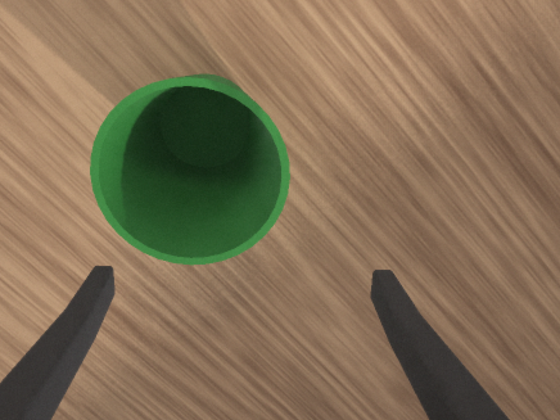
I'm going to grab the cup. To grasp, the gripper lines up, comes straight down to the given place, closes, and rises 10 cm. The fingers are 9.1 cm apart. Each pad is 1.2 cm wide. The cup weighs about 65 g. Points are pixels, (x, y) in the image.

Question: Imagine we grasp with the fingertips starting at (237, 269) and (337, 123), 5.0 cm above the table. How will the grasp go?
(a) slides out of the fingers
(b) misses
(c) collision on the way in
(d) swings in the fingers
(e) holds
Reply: b
